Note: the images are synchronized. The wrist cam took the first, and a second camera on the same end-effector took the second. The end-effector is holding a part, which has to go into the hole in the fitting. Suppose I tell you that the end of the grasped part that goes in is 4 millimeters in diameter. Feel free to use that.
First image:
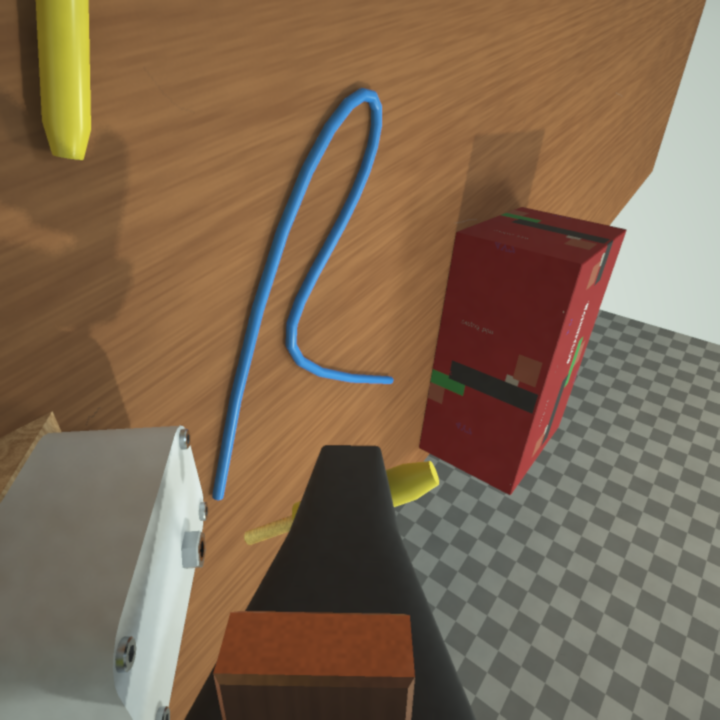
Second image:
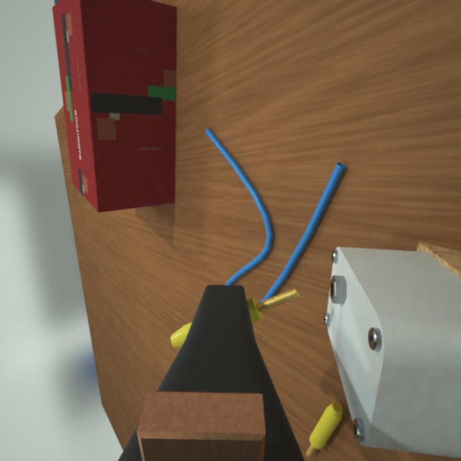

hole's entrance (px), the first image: (201, 549)
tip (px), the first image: (246, 538)
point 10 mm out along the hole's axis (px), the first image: (237, 546)
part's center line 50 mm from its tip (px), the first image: (405, 482)
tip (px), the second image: (298, 292)
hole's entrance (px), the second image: (332, 289)
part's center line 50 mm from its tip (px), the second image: (190, 335)
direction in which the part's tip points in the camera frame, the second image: [0.89, -0.41, -0.18]
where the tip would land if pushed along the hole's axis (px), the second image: (331, 294)
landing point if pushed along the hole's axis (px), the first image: (200, 542)
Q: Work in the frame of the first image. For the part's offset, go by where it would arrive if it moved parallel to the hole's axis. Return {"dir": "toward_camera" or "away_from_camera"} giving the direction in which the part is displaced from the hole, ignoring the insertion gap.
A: {"dir": "toward_camera"}
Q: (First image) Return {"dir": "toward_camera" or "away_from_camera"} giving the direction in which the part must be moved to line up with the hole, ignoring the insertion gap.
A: {"dir": "away_from_camera"}
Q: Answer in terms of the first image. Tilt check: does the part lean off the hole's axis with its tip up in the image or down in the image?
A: down
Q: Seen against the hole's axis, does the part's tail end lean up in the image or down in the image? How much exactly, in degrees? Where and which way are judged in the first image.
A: up, 12.5 deg
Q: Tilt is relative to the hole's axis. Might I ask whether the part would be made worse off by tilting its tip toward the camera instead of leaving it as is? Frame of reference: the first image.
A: No
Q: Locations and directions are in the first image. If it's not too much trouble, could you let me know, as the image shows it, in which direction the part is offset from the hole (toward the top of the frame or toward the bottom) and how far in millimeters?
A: Toward the top of the frame, 1.9 mm
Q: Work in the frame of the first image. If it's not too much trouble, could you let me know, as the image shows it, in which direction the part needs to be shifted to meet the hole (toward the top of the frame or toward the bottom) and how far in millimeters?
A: Toward the bottom of the frame, 1.9 mm
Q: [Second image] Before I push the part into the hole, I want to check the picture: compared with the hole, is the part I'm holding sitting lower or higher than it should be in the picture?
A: lower
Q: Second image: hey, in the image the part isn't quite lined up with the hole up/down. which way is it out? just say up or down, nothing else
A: down
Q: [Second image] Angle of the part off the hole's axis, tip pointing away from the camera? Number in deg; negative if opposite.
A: -10.0
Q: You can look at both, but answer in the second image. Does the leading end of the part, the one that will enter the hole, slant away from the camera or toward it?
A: toward
